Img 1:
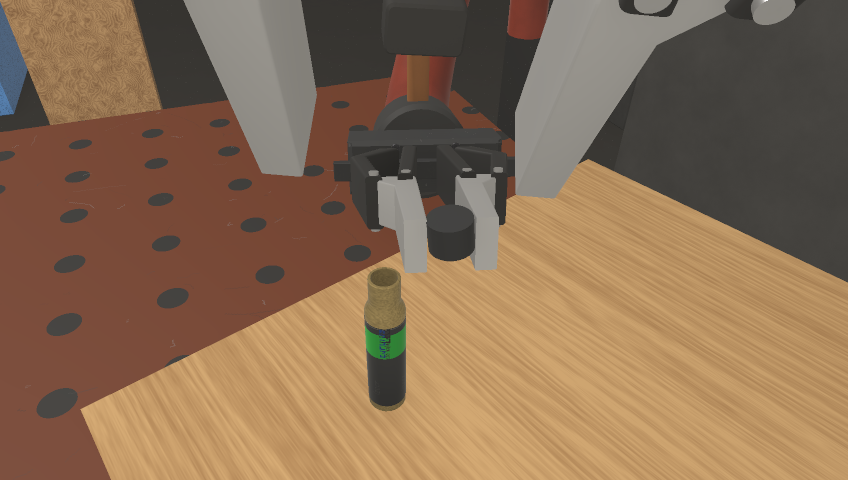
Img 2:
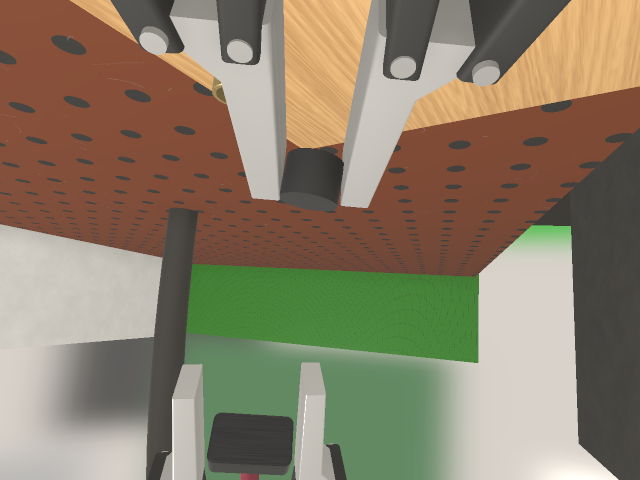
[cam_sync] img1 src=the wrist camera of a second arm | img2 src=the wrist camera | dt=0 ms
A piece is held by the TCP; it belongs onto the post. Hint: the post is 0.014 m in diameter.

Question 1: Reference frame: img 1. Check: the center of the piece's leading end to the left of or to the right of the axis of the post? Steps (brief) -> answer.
Leading end at (451, 247), post at (384, 277)
Gap along the axis ≈ 17.4 mm
Pushed straight on, it lands at (449, 280)
Its miss has a component of 65.5 px to the right
Scale that way ≈ 2.41 px/mm
Offset = 65.5 / 2.41 = 27.2 mm
So: Right
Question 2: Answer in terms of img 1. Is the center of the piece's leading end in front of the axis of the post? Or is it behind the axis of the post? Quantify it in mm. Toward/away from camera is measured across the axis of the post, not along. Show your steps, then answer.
Img 1: leading end at (451, 247), post at (384, 277)
Img 2: leading end at (315, 160), post at (234, 96)
Let g be the gap along the axis, d the offset away from img 1's camera, and s the offset to the right in img 1
s ≈ 27.1 mm
In img 1 it looks 11.1 mm out along the axis: 0.76 g + 0.65 d - 0.05 s = 11.1
In img 2 it looks 14.1 mm out along the axis: 0.88 g - 0.46 d - 0.07 s = 14.1
Solving: g = 17.5 mm, d = -1.3 mm
So: In front, 1.3 mm
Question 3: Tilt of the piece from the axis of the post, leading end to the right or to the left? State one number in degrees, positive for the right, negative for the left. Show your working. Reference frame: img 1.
Leading end at (451, 247)
10 mm back along its center line: (450, 226)
If it were straight, that would be at (452, 226)
The difference has a component of 2.6 px to the left
At about 2.6 px/mm, that's 2.6 / 2.6 = 1.0 mm
Its tail end leans asin(1.0 / 10) = 6° that way, so its leading end points to the right
So: 6
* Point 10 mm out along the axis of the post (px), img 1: (383, 258)
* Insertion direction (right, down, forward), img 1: [-0.02, 0.80, 0.60]
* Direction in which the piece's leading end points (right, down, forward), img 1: [0.08, 0.79, 0.60]
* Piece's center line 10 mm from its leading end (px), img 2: (310, 190)
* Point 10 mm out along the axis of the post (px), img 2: (231, 126)
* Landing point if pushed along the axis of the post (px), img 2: (319, 109)
